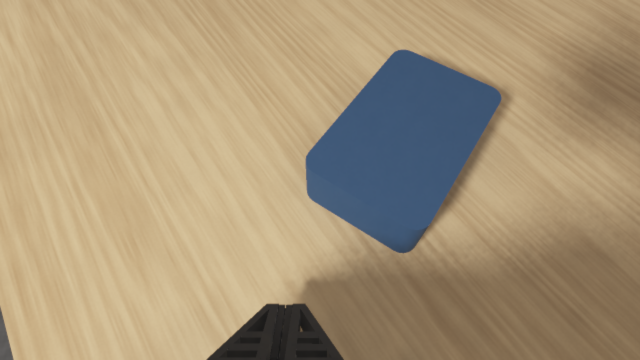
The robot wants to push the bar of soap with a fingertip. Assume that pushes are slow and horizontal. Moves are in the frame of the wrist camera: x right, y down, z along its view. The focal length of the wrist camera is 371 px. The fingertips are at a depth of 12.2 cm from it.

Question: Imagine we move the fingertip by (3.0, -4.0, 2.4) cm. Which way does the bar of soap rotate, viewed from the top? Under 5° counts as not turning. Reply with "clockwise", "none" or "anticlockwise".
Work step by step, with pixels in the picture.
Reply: The push goes from (286, 310) to (367, 188).
In the picture, it goes mostly up.
The center of mass is at (403, 143). Projected to the push's height, it's at (404, 138).
The push's line passes through the center of mass.
Pushing up, through the center of mass, slides it with almost no turn.
Answer: none

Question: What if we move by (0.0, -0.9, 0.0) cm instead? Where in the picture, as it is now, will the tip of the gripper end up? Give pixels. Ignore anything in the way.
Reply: (286, 282)

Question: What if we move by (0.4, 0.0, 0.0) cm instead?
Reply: (298, 310)
